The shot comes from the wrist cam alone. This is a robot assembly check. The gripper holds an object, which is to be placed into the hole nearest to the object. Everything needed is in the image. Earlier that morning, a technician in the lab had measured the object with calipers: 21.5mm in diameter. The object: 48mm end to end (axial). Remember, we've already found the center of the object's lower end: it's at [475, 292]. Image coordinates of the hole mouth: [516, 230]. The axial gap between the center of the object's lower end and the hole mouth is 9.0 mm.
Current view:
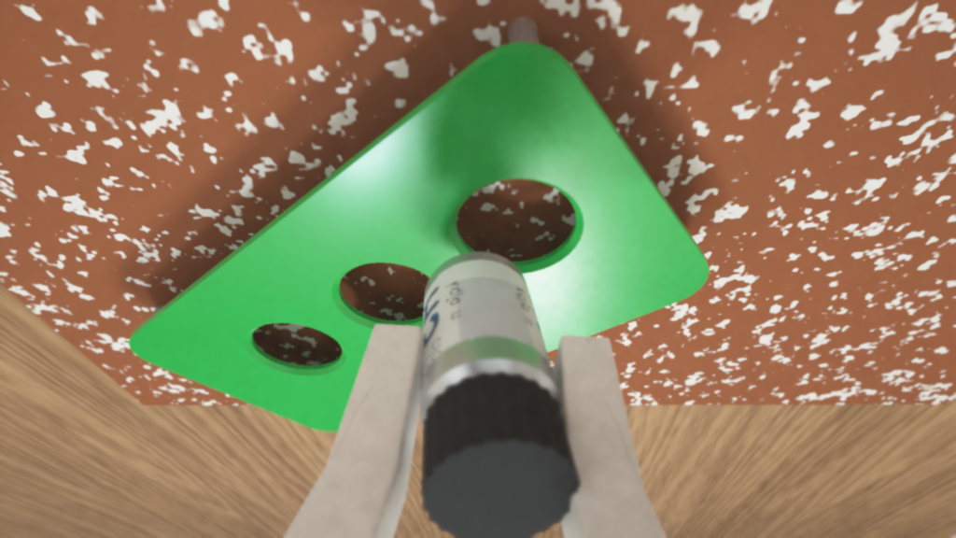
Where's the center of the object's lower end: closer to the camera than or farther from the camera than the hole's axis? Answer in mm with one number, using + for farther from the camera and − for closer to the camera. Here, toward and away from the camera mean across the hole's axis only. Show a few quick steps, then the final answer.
Leading end at [475, 292], hole at [516, 230]
Gap along the axis ≈ 9.0 mm
Pushed straight in, it lands at [476, 260]
Its miss has a component of 28.6 px farther from the camera
Scale that way ≈ 3.21 px/mm
Offset = 28.6 / 3.21 = 8.9 mm
=> 8.9
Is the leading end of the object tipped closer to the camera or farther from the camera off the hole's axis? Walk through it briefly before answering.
If it were straight, the object would be seen about 52° from end-on
It's seen about 33° from end-on
Its back end leans 52 - 33 = 19° closer to the camera, so its leading end points farther from the camera
=> Farther
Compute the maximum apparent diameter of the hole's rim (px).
121
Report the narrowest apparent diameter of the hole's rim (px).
86
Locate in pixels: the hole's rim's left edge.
[455, 232]
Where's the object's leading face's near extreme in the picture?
[473, 255]
